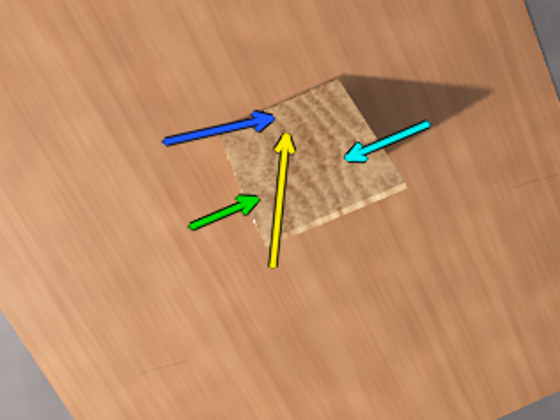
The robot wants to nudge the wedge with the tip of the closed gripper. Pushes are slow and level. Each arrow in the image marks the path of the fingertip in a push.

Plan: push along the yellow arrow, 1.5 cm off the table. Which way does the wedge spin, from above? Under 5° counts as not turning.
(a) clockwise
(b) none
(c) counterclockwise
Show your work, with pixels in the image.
The push goes from (272, 265) to (286, 136).
In the image, it goes mostly up.
The center of mass is at (305, 167).
The push's line passes left of the center of mass.
Pushing up, left of the center of mass, turns it clockwise.
Answer: a
